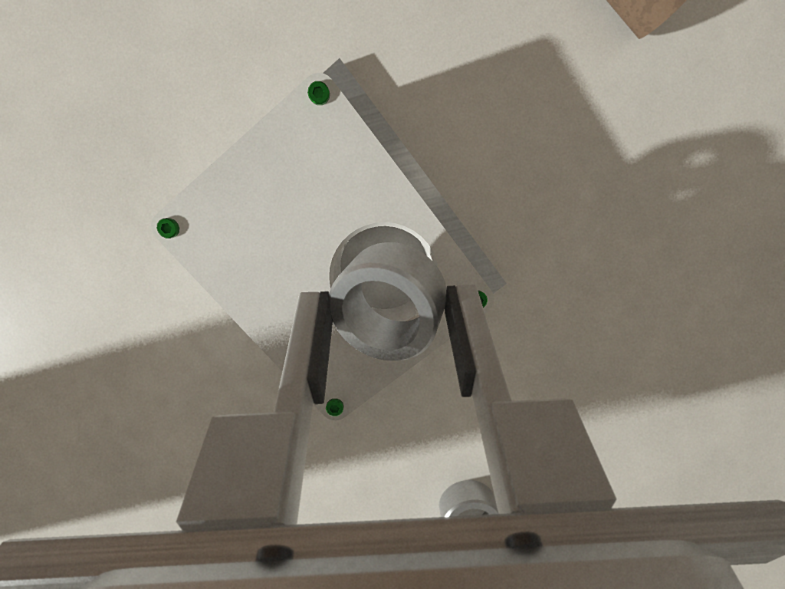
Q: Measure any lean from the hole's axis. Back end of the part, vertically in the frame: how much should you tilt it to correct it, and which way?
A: 16°, up

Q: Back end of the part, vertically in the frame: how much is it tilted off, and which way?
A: 16°, down

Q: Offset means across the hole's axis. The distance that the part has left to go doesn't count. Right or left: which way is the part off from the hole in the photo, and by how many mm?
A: Right, 3.2 mm

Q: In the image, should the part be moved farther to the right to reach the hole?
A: No

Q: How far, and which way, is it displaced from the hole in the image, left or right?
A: 3.2 mm right

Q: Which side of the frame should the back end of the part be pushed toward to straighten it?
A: Right
